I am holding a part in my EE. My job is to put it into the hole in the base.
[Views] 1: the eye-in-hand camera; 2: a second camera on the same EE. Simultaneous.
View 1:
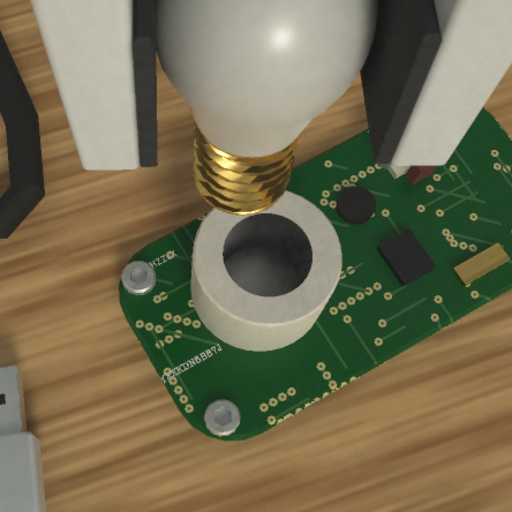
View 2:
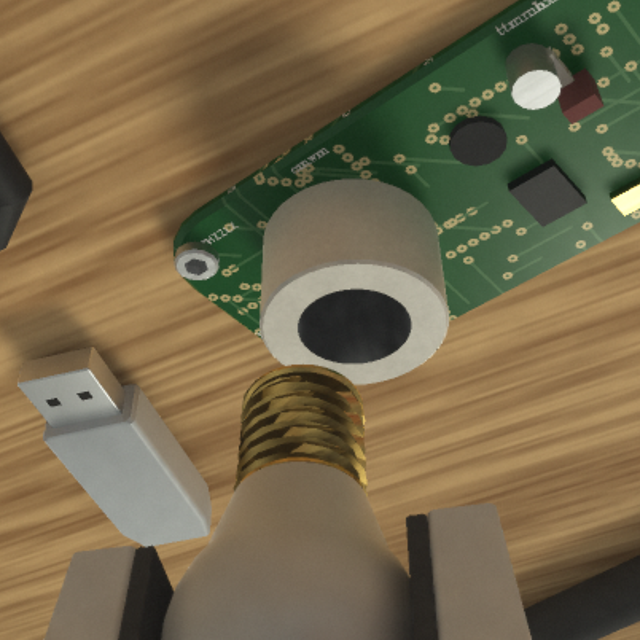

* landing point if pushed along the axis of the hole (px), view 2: (303, 303)
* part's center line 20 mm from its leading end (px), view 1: (254, 77)
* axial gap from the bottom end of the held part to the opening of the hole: 15.2 mm
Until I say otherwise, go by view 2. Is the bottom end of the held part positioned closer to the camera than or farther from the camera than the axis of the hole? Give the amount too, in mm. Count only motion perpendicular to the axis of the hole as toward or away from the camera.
4.8 mm closer
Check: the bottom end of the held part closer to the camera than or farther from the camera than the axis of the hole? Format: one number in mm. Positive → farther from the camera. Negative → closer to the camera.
-4.8
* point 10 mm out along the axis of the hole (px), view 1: (275, 228)
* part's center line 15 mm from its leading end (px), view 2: (299, 515)
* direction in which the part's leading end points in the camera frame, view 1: [0.00, 0.37, 0.93]
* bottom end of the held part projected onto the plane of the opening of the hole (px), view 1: (232, 221)
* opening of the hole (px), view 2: (354, 327)
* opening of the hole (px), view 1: (267, 254)
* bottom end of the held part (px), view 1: (240, 176)
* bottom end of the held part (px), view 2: (303, 404)
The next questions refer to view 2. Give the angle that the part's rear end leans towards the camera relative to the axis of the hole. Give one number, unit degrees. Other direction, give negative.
7
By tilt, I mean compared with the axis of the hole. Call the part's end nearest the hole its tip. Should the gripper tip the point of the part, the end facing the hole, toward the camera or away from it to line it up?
Toward the camera
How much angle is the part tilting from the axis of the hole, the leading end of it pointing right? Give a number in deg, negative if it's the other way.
1
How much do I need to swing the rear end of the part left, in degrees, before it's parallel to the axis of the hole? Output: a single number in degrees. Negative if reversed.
-1
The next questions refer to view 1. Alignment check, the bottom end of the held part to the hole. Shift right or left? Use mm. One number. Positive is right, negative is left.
6.7
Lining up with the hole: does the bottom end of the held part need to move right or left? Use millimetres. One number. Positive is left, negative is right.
-6.7
